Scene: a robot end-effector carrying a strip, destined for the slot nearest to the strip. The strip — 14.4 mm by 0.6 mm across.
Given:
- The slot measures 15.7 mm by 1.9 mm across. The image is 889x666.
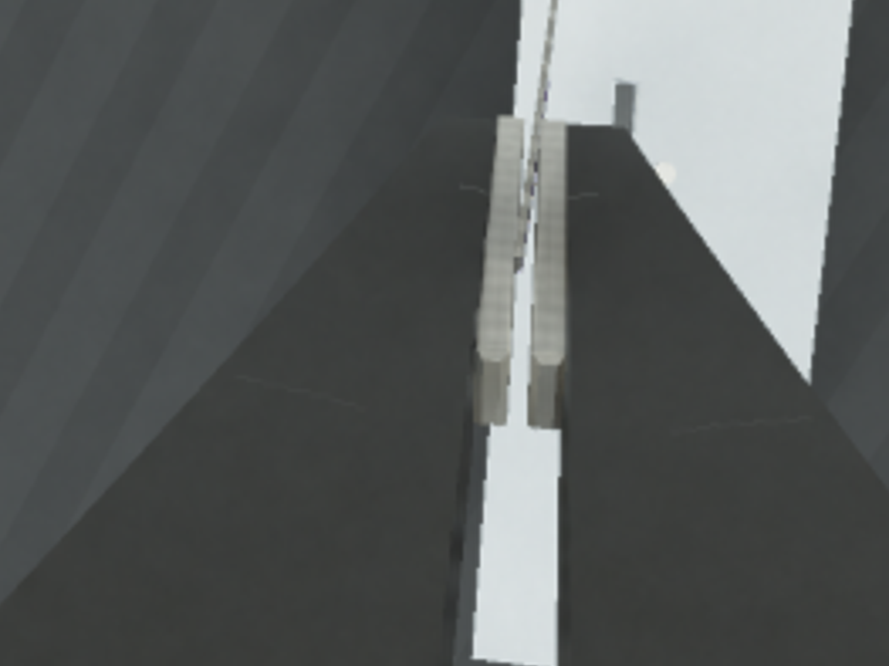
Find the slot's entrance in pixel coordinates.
(619, 168)
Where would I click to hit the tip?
(531, 185)
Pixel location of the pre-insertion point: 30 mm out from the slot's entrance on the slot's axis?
(636, 273)
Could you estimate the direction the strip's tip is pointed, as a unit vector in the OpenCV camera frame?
[0.06, 0.20, 0.98]
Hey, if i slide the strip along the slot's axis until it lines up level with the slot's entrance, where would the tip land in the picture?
(535, 156)
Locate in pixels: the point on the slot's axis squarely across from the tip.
(624, 199)
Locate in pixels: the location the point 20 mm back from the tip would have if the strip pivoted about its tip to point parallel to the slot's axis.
(521, 258)
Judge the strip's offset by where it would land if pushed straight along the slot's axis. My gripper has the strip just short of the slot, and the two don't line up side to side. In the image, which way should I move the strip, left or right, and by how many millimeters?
Right, 7.6 mm
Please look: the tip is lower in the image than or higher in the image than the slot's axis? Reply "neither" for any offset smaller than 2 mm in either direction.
neither
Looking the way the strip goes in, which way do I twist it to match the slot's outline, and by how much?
Counterclockwise, 3°
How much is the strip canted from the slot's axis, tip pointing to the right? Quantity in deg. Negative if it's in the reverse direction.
-2
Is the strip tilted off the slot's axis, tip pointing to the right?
no
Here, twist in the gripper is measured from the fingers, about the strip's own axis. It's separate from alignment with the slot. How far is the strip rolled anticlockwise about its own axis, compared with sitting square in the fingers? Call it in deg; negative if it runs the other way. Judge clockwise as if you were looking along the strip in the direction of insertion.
-5
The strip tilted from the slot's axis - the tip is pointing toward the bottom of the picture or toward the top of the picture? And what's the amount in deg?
19 deg down
